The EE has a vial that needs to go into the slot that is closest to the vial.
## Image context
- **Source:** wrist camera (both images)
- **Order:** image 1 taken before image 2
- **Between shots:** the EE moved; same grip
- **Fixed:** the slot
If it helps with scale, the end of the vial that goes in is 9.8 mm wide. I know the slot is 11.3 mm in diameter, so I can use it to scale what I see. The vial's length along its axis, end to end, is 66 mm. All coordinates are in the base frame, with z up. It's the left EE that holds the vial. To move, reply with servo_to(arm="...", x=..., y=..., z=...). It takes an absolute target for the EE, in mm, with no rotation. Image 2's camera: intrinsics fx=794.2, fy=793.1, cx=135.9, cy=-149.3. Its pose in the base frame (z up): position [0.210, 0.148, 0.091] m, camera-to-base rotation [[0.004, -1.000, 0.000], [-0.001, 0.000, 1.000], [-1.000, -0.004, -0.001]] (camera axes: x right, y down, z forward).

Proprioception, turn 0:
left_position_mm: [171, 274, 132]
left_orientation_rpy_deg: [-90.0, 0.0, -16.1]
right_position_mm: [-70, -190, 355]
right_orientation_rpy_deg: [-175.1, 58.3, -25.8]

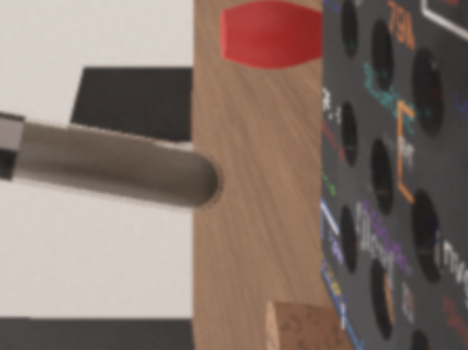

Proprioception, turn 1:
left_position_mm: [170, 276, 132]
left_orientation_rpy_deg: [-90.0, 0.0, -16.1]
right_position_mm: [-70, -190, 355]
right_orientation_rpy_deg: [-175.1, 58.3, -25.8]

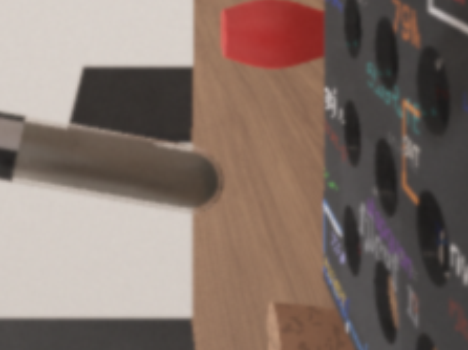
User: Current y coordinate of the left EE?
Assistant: 276 mm
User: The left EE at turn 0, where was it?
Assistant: [171, 274, 132]
